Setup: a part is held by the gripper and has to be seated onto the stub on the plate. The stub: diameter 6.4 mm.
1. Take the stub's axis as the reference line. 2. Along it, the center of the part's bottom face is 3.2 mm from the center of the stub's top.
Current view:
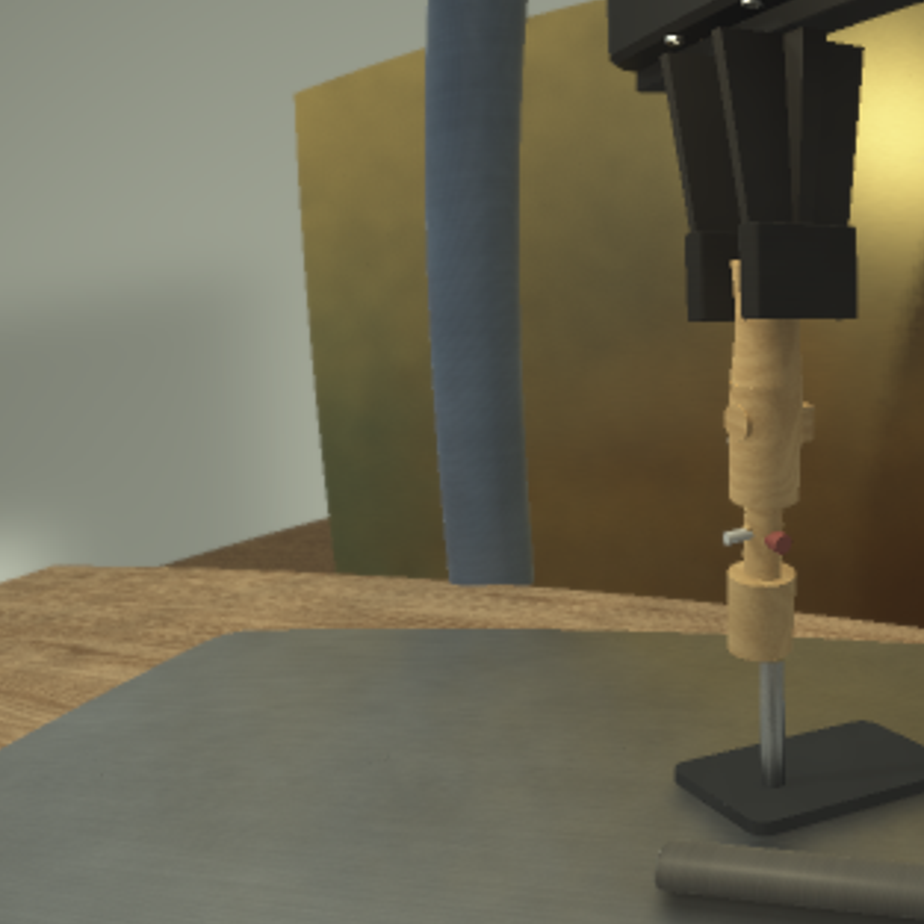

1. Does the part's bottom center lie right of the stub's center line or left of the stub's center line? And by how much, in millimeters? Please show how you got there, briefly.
Bottom at (759,647), stub at (771,659)
Gap along the axis ≈ 3.2 mm
Pushed straight on, it lands at (759,659)
Its miss has a component of 11.8 px left
Scale that way ≈ 3.89 px/mm
Offset = 11.8 / 3.89 = 3.0 mm
So: Left, 3.0 mm
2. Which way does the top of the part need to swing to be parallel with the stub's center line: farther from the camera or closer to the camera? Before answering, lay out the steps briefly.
If it were straight, the part would be seen about 74° from end-on
It's seen about 62° from end-on
Its top leans 74 - 62 = 12° closer to the camera, so its bottom points farther from the camera
So: Farther
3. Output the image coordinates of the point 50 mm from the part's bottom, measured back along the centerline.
(764,462)
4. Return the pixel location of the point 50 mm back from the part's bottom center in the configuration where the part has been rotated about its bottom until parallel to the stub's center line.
(755,453)
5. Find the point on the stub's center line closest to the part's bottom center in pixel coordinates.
(771,647)
